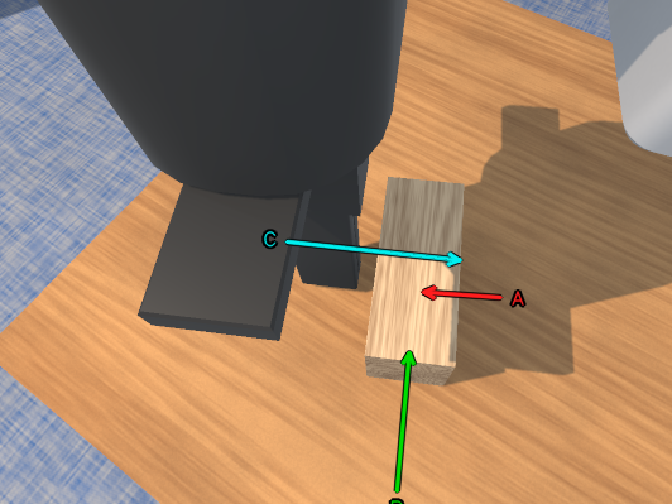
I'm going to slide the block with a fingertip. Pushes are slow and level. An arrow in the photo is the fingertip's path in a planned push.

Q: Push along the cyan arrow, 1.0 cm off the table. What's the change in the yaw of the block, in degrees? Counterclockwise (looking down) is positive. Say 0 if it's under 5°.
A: -56

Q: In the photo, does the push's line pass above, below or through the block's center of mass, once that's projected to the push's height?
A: Above it

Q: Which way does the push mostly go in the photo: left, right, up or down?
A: right

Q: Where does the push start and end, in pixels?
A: From [287, 241] to [459, 260]
